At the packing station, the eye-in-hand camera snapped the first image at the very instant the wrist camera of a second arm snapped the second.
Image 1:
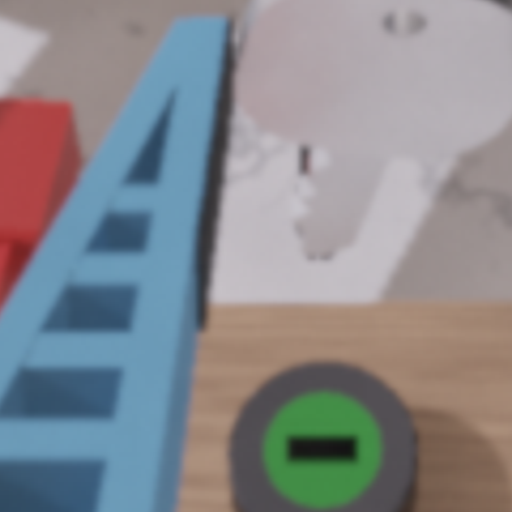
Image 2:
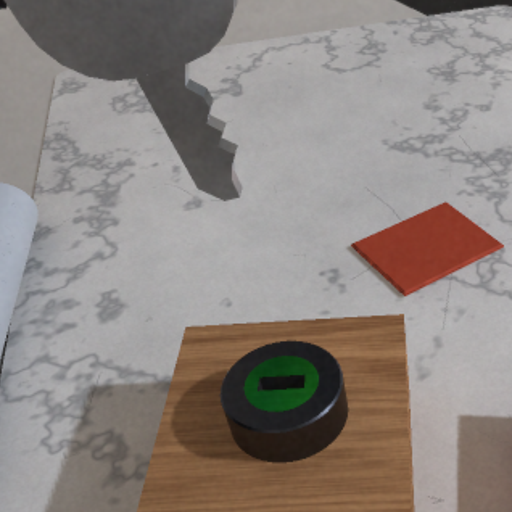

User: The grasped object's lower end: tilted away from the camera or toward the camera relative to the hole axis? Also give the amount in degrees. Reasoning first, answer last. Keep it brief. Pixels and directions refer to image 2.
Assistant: If it were straight, the grasped object would be seen about 58° from end-on
It's seen about 63° from end-on
Its rear end leans 63 - 58 = 5° away from the camera, so its lower end points toward the camera
Answer: Toward, 5°
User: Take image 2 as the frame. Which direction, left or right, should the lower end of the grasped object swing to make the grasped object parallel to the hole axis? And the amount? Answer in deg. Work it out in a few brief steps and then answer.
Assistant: Lower end at [233, 194]
20 mm back along its center line: [166, 67]
If it were straight, that would be at [200, 63]
The difference has a component of 33.9 px left
At about 8.01 px/mm, that's 33.9 / 8.01 = 4.2 mm
Its rear end leans asin(4.2 / 20) = 12° that way, so its lower end points right
Answer: Left, 12°
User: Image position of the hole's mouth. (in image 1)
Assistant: [322, 449]
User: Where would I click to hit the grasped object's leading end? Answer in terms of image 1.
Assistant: [311, 244]
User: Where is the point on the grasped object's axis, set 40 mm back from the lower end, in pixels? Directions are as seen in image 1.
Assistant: [399, 19]
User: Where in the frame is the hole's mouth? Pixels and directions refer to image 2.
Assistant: [281, 382]
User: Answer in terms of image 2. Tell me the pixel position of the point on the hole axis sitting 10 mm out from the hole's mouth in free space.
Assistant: [272, 345]
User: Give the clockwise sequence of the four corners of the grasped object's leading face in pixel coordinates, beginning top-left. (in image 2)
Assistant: [227, 191], [242, 187], [239, 197], [224, 201]
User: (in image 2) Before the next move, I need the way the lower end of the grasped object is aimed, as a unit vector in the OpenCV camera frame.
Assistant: [0.26, 0.70, 0.66]
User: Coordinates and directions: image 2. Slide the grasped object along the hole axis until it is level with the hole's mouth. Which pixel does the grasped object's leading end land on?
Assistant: [282, 387]
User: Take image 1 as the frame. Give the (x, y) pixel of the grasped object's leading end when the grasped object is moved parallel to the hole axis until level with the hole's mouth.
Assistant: [320, 440]
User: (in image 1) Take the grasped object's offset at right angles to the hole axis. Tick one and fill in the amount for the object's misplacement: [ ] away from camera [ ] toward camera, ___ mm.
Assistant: Away from camera, 1.1 mm
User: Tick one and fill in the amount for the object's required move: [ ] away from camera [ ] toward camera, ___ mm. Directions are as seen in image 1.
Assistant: Toward camera, 1.1 mm
